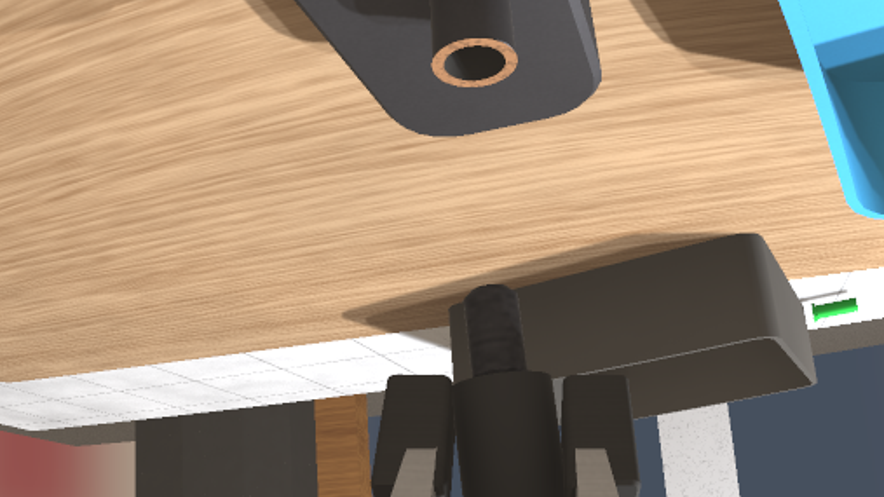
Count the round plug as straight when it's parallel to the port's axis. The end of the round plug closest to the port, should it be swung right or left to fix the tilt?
It should be swung right.
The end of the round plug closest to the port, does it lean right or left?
It leans left.
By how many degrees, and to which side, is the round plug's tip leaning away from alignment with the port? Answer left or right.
2 degrees, left
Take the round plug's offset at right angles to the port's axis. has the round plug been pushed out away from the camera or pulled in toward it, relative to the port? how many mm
pushed out away from the camera, 16.5 mm
